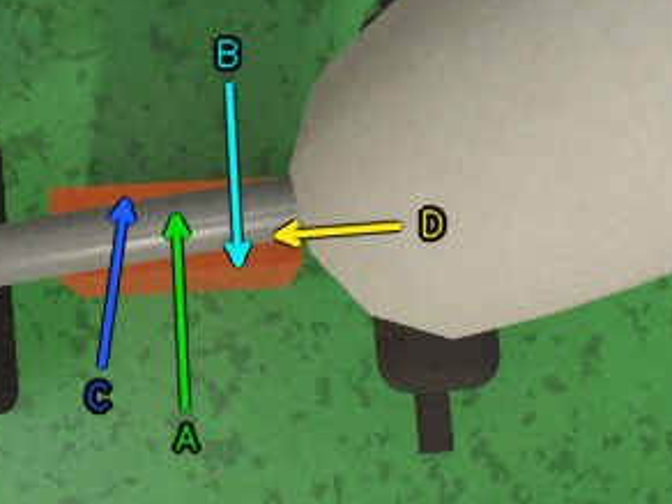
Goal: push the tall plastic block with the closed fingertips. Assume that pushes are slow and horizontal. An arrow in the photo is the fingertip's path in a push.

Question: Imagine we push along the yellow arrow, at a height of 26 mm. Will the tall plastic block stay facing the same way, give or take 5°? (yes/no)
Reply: yes
